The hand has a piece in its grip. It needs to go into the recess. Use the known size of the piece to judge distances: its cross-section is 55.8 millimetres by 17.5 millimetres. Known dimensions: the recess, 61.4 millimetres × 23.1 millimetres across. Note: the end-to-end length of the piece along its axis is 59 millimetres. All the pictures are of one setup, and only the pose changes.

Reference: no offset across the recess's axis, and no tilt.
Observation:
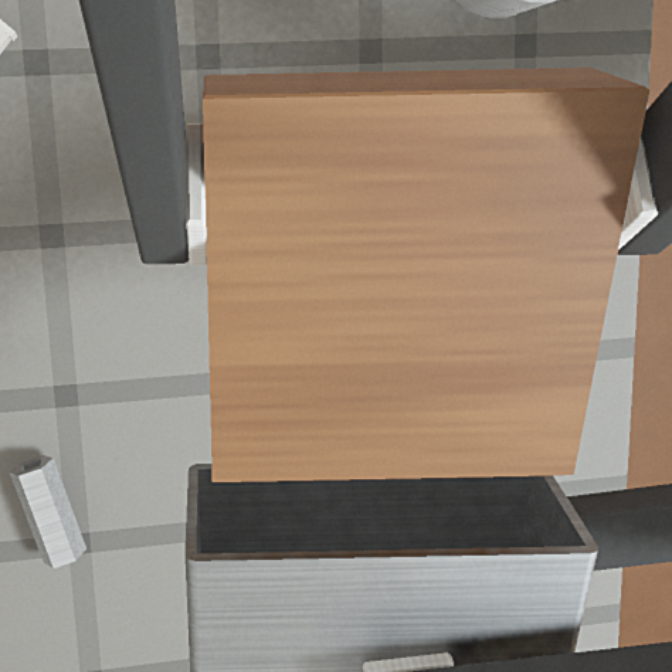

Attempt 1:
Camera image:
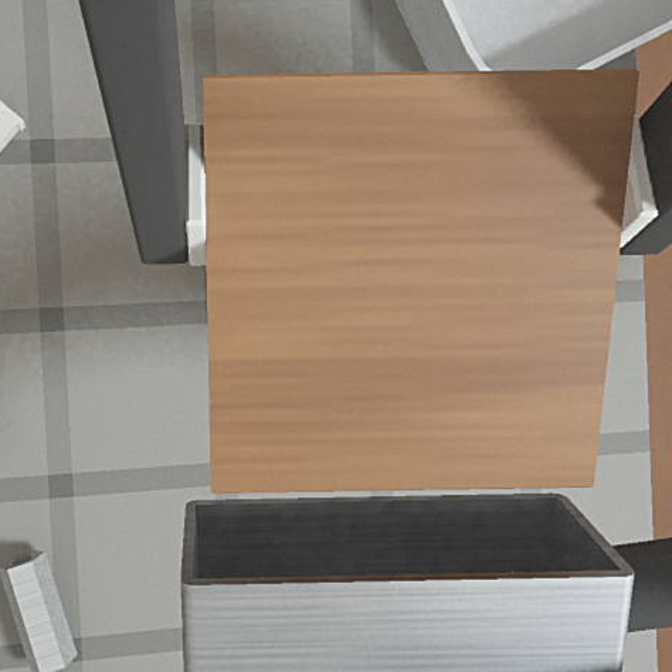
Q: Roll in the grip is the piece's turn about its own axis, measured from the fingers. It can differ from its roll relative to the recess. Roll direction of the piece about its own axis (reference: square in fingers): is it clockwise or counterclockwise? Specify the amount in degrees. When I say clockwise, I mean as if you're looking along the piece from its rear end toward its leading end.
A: 0.0°
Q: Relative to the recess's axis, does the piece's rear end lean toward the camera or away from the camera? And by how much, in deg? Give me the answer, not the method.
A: away, 0.2°
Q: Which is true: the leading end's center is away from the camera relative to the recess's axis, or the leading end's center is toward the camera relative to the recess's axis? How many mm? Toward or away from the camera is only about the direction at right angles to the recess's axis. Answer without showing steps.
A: away, 2.2 mm
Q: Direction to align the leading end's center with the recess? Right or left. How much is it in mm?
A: right, 0.5 mm
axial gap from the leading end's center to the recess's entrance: 10.5 mm

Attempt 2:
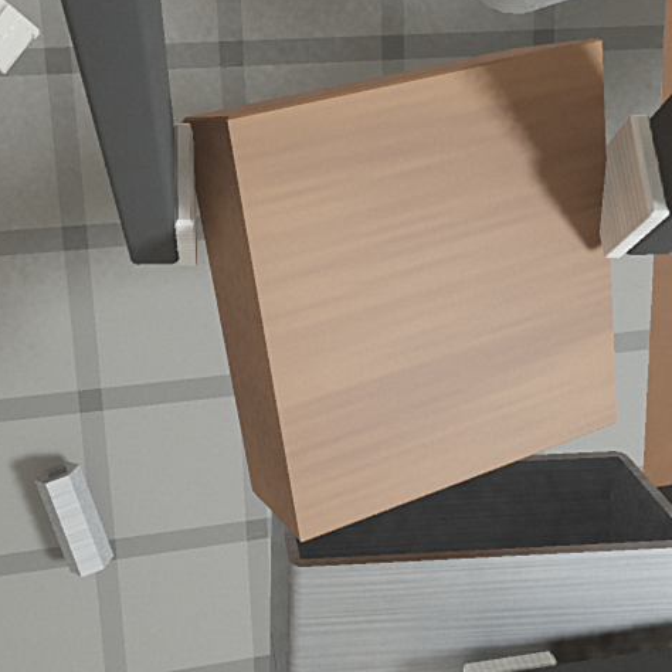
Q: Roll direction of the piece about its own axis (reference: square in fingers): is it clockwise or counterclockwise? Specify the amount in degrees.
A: counterclockwise, 20.2°
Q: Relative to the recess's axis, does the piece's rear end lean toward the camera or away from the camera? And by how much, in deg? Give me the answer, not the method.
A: away, 4.3°
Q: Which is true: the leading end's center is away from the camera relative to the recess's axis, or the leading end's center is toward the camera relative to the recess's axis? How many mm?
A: toward, 5.8 mm
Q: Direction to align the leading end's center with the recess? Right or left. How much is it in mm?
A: right, 6.7 mm
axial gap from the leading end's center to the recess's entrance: 11.4 mm

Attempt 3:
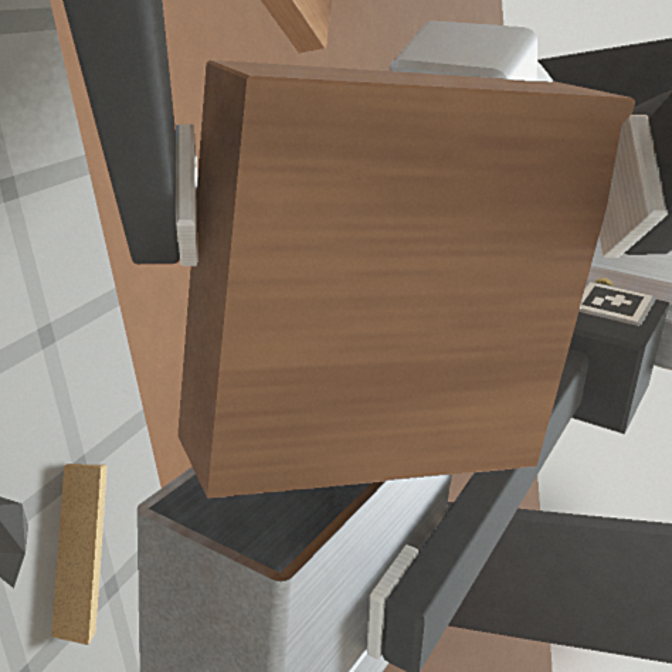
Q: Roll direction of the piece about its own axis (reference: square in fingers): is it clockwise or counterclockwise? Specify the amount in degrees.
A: counterclockwise, 16.0°
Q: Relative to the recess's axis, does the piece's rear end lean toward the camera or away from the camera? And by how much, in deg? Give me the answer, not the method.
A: away, 2.1°
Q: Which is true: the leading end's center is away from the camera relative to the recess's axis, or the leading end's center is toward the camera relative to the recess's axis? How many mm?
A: toward, 3.6 mm
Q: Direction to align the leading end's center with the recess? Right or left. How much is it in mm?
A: left, 6.2 mm
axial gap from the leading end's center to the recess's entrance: 2.0 mm

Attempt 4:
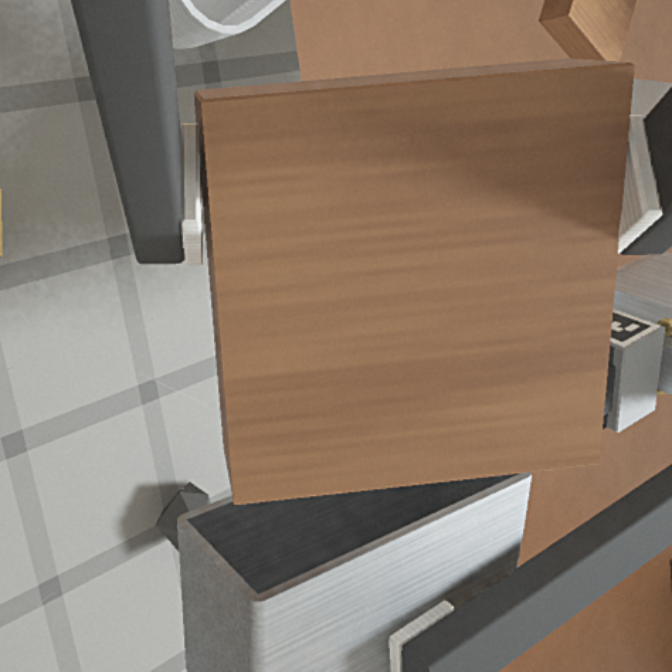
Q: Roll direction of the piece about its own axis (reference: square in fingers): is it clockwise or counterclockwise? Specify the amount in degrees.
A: counterclockwise, 4.3°
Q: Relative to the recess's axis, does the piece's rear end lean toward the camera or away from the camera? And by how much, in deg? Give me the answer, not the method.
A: away, 3.7°
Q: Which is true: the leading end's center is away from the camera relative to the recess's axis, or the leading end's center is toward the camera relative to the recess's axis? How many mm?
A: toward, 15.1 mm
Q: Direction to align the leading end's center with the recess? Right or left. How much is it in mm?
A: left, 6.7 mm
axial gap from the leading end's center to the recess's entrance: 18.6 mm

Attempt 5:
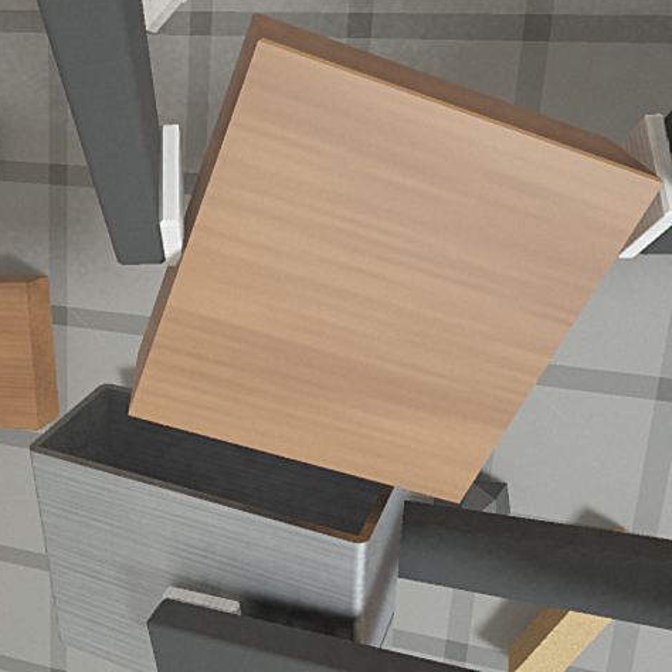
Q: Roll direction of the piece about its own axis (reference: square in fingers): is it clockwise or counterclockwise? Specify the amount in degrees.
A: clockwise, 0.6°
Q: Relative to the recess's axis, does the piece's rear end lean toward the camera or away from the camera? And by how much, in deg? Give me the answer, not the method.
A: toward, 3.1°
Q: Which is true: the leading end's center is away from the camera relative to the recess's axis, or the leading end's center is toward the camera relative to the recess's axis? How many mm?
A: toward, 8.2 mm
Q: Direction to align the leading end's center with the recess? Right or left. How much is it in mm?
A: left, 13.9 mm
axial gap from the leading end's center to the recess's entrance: 10.2 mm

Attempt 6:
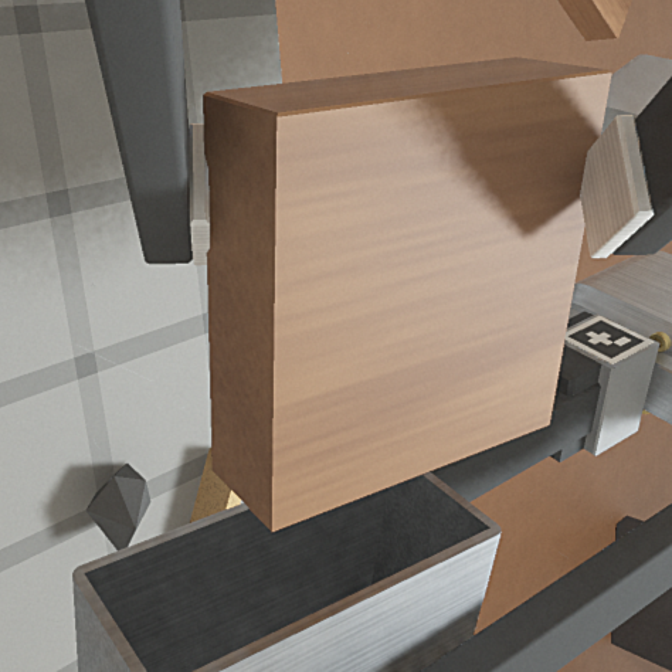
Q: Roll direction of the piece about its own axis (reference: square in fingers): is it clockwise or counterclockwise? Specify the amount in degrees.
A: counterclockwise, 28.7°
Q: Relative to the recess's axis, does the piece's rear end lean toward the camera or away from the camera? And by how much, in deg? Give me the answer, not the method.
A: away, 2.4°
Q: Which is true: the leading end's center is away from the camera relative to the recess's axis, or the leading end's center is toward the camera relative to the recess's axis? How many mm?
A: away, 16.1 mm
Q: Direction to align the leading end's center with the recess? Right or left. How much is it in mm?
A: left, 11.8 mm
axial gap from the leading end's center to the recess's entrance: 10.2 mm

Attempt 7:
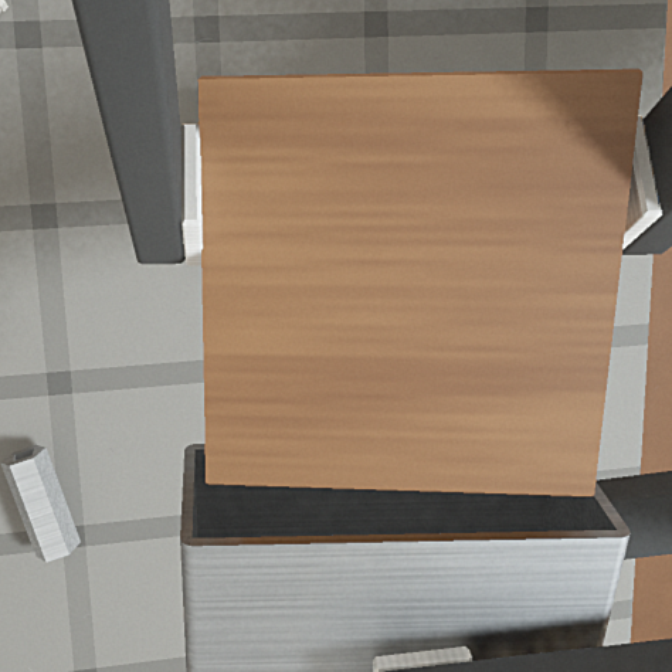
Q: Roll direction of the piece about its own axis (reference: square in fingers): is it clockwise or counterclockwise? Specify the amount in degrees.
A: clockwise, 6.1°
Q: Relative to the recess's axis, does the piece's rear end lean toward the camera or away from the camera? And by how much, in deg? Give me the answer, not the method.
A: away, 9.7°
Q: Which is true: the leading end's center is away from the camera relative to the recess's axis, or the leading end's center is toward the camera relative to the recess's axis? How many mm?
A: away, 0.9 mm
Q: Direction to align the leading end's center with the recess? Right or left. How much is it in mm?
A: right, 0.2 mm
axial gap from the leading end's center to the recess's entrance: 3.2 mm
